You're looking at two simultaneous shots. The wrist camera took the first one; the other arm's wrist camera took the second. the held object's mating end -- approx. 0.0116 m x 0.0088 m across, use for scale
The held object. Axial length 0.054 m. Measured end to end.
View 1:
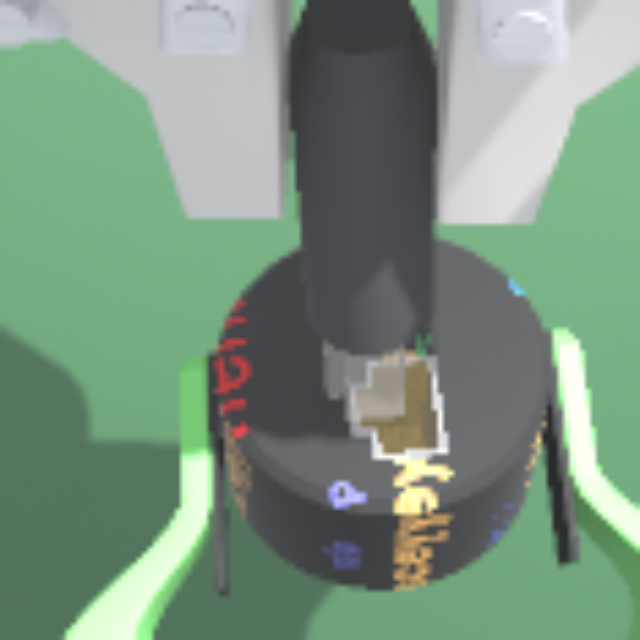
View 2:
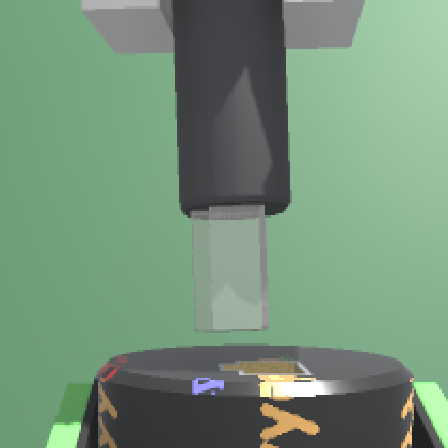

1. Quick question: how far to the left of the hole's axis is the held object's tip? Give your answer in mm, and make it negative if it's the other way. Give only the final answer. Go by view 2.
3.9

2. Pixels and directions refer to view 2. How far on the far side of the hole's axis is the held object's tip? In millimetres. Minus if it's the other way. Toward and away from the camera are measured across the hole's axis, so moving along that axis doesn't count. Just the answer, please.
1.1

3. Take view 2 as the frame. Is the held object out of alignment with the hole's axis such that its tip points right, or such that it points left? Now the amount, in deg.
2 degrees right

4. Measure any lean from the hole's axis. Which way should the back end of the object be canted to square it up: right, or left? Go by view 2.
It should be canted right.

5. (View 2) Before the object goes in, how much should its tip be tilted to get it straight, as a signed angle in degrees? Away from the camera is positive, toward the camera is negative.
+4°

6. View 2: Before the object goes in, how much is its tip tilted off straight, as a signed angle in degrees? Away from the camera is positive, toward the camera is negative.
-4°

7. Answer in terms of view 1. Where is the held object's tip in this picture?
[373, 378]

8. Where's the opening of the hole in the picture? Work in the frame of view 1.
[405, 406]

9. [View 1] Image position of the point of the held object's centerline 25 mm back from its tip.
[367, 234]

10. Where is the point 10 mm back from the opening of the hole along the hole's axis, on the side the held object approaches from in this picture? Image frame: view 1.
[408, 360]

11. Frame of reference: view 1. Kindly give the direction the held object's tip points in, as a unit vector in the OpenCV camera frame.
[0.00, 0.72, 0.70]

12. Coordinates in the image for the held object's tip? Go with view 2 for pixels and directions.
[239, 330]

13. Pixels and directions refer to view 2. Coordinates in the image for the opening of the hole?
[270, 367]

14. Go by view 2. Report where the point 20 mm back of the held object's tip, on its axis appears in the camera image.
[233, 171]

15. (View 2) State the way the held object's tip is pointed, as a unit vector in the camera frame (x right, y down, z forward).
[0.04, 1.00, 0.01]

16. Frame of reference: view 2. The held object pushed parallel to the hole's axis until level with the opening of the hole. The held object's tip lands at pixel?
[239, 366]

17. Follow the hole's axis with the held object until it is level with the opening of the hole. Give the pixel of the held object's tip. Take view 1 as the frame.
[372, 399]
